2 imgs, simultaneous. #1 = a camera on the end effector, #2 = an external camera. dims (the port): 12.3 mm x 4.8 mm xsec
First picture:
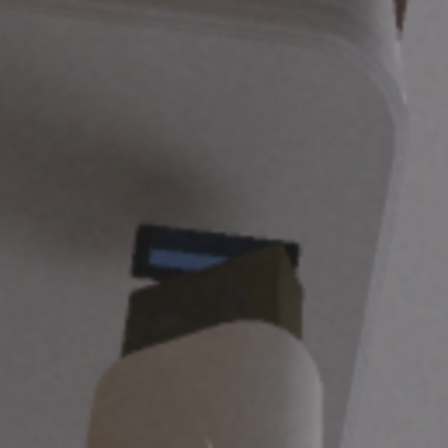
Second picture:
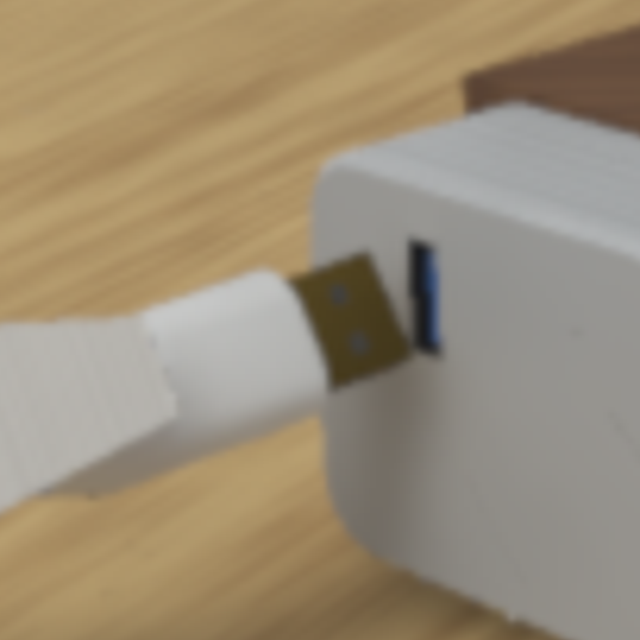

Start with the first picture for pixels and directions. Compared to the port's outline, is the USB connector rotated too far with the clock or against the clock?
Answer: against
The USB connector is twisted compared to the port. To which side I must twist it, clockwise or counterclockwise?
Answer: Clockwise
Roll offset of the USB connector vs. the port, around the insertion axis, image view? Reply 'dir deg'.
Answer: ccw 30.2
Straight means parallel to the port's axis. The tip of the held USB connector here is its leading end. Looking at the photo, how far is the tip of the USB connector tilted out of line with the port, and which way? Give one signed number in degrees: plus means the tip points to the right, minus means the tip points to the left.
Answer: 2.7°
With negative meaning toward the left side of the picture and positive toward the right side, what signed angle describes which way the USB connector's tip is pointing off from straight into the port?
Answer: +2.7°
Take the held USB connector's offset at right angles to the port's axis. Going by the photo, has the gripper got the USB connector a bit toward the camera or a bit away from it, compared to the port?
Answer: A bit toward the camera, 1 mm.
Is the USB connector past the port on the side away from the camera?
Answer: No
